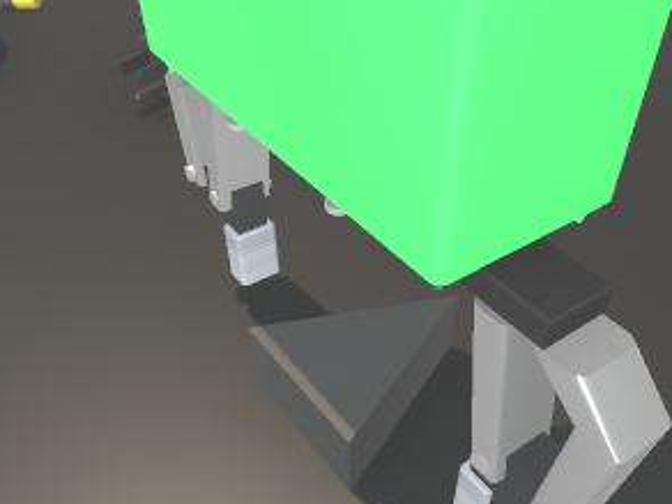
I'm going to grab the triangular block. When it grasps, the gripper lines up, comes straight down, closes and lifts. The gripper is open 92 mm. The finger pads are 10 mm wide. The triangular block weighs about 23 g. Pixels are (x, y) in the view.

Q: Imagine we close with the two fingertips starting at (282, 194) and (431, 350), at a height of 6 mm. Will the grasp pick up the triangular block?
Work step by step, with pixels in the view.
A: Way in: a finger hits the triangular block at (445, 312).
Answer: No
